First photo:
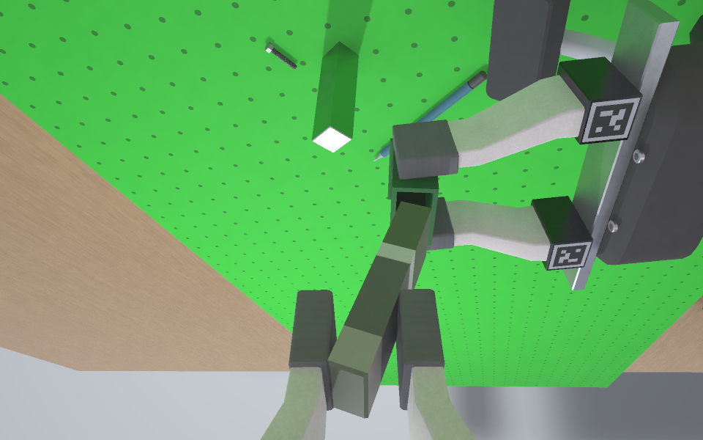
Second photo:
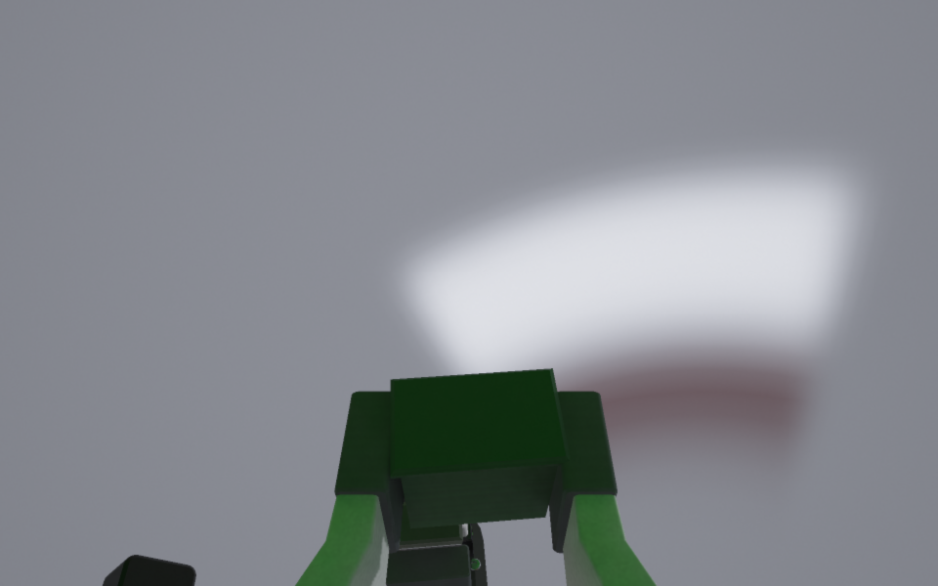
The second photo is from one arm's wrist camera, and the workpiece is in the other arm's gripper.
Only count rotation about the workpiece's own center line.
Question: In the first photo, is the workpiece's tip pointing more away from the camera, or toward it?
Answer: Away
